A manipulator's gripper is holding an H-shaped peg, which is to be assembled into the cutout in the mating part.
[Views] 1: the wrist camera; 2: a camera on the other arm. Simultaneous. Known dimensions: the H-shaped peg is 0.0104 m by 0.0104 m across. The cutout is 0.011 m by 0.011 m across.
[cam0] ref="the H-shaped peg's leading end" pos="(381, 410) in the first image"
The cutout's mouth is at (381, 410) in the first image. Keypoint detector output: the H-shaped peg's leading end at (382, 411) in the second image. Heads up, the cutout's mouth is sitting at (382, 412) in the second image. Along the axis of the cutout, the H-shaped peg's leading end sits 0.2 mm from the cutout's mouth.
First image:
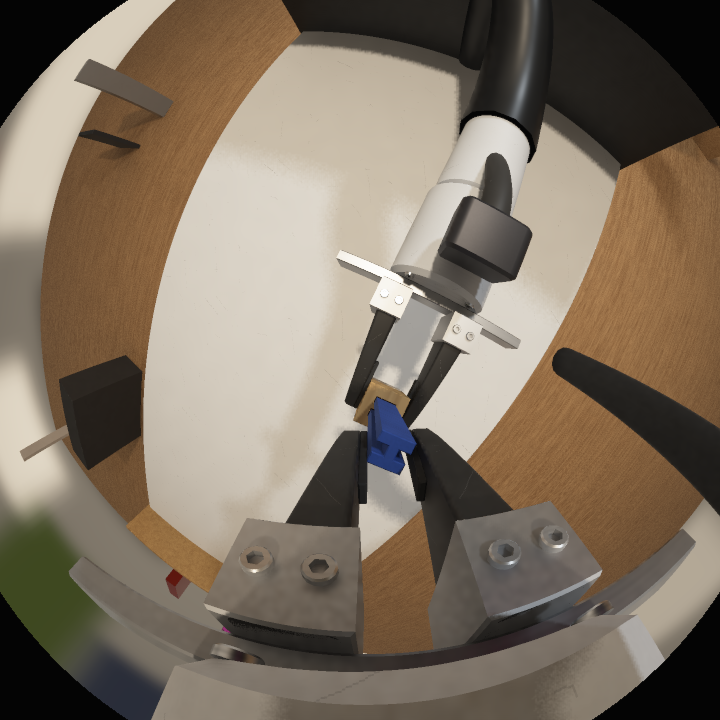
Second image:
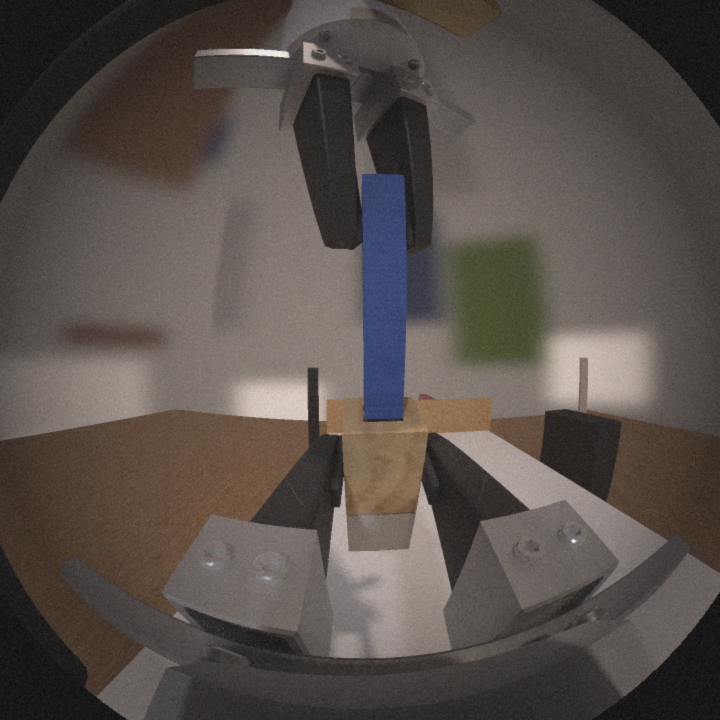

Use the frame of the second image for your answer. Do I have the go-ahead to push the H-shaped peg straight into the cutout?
Yes. It's lined up and straight, so guide it straight in.
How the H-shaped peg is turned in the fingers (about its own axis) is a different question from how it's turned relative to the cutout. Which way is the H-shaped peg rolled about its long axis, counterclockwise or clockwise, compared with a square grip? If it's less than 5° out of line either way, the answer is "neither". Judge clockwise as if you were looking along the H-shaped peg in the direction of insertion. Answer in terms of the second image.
clockwise
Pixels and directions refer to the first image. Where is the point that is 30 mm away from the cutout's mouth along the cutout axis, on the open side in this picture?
(384, 423)
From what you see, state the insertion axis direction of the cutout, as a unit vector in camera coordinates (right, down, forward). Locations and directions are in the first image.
[0.04, 0.01, 1.00]
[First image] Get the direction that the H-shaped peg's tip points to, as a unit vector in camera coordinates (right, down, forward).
[0.04, 0.00, 1.00]
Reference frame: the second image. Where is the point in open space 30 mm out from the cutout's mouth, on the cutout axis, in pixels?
(383, 307)
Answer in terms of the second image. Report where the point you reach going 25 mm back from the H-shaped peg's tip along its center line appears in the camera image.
(383, 325)
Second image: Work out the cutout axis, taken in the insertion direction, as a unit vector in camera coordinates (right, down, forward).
[0.01, 0.96, 0.27]
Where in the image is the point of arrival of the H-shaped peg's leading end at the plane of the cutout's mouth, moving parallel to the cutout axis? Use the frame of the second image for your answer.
(382, 412)
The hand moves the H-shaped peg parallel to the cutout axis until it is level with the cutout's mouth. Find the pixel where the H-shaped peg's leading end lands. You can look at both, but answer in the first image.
(381, 410)
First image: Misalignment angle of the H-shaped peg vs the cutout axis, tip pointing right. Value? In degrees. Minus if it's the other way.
0.0
